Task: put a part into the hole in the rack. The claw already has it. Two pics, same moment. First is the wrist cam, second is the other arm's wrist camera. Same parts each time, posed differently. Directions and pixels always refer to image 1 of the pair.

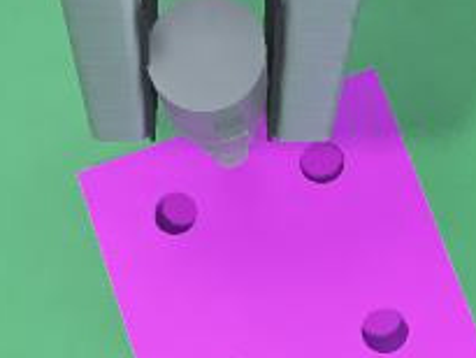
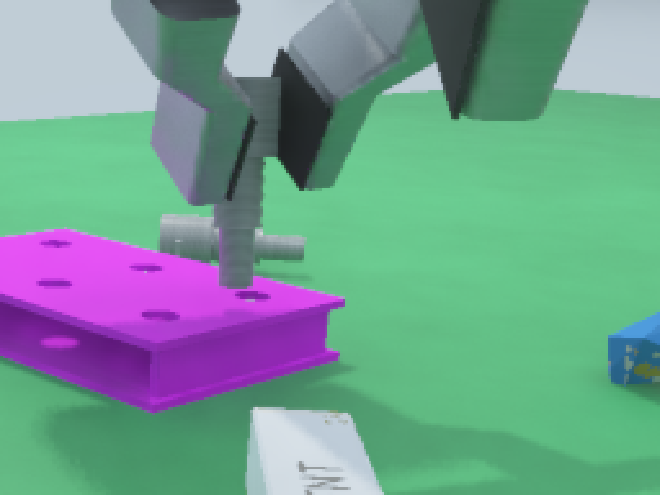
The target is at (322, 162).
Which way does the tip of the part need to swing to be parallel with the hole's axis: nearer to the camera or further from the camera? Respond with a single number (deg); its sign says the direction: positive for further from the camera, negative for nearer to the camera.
-6
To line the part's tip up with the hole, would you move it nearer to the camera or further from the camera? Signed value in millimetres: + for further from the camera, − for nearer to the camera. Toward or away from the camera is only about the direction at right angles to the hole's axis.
-1.3

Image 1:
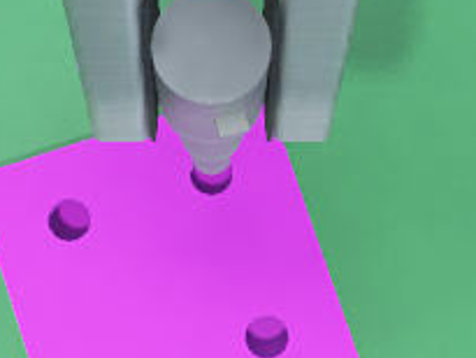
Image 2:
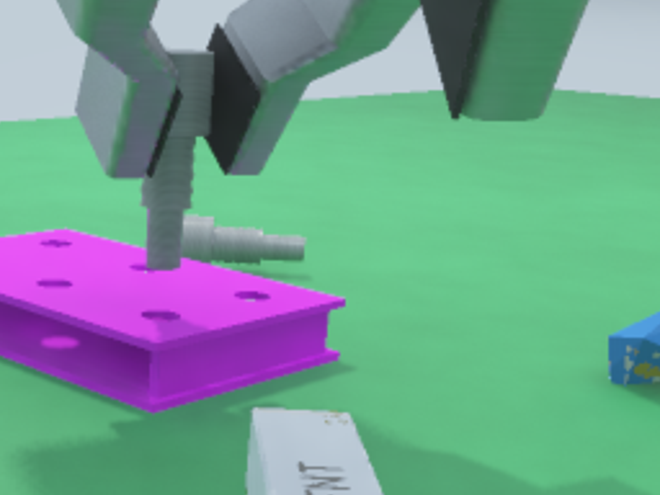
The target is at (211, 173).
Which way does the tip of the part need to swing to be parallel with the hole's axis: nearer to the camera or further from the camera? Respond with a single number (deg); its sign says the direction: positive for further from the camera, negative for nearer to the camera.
0
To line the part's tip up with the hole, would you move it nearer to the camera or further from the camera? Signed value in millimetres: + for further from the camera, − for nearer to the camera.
0.0
